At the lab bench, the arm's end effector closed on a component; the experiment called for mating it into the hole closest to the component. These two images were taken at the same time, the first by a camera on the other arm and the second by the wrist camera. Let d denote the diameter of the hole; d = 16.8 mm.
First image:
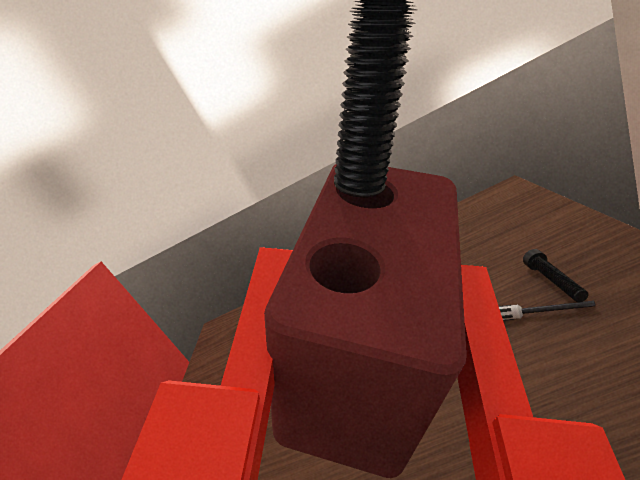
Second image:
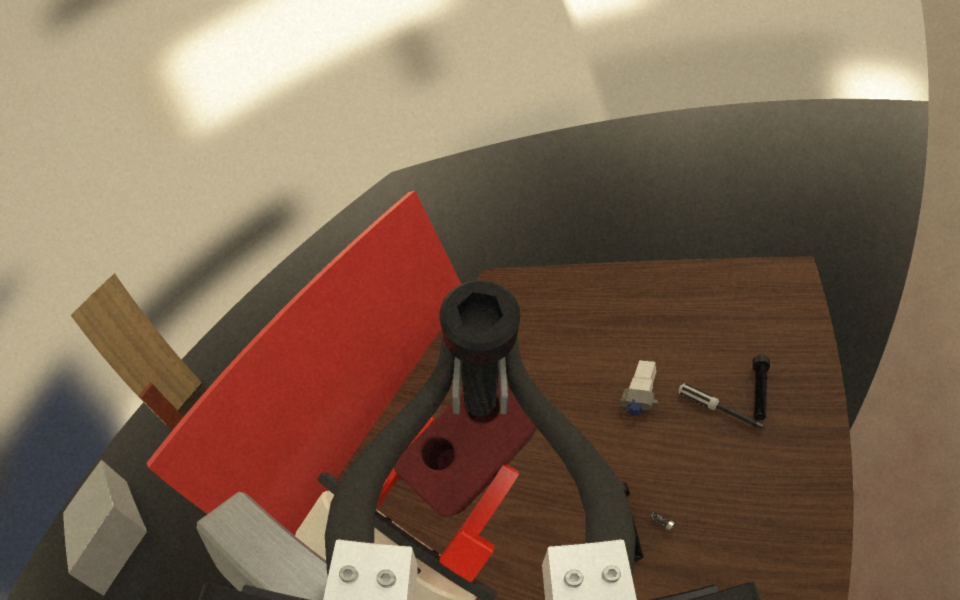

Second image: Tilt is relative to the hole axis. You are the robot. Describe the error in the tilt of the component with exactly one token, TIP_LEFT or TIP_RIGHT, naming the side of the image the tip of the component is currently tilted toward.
TIP_LEFT

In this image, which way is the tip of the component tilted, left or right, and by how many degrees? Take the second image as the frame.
Left, 3 degrees

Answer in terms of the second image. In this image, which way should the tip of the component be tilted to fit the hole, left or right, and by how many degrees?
Right, 3 degrees

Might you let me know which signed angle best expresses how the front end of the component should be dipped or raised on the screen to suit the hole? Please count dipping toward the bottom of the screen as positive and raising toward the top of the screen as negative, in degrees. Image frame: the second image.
-4°

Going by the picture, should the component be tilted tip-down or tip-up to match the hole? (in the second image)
tip-up

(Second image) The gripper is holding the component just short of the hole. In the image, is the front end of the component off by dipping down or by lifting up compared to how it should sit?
down

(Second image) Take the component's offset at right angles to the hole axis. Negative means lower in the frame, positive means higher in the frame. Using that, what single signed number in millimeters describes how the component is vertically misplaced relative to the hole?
+2.1 mm

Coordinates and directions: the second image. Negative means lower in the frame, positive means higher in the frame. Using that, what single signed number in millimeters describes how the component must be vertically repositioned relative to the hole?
-2.1 mm

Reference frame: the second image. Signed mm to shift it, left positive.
-1.6 mm
